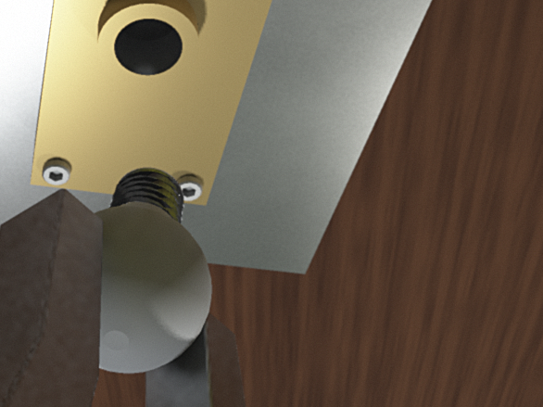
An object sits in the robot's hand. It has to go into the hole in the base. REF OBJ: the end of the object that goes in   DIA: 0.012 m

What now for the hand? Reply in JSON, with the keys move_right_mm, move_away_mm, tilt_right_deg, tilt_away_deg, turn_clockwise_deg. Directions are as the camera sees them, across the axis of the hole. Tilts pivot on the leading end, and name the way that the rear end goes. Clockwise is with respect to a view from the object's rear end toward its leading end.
{"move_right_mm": 0.5, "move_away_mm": -1.9, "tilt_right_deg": 7, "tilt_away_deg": 14, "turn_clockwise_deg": 0}
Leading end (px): (149, 196)
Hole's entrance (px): (148, 47)
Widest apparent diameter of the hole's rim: 69 px
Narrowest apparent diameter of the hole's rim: 57 px
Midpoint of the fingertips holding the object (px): (125, 284)
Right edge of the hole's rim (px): (182, 46)
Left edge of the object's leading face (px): (115, 195)
